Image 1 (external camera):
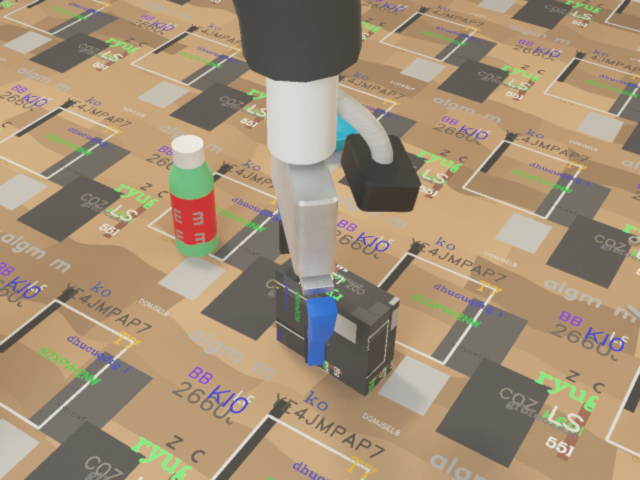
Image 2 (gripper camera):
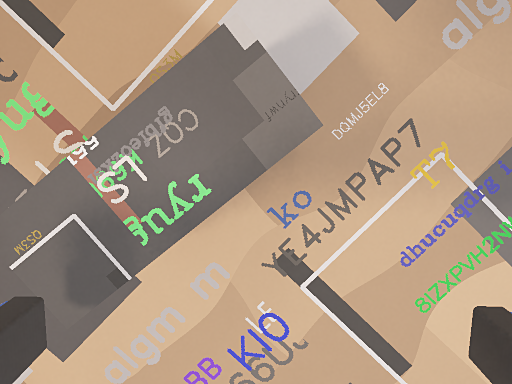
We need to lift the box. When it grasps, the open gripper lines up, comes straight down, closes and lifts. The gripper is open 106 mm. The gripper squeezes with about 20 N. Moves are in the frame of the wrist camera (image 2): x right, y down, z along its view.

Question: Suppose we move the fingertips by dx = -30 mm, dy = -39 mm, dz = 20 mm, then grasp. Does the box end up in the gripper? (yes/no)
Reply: yes

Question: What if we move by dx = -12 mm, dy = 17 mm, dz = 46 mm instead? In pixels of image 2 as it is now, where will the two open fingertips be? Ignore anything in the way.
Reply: [77, 331] and [371, 337]
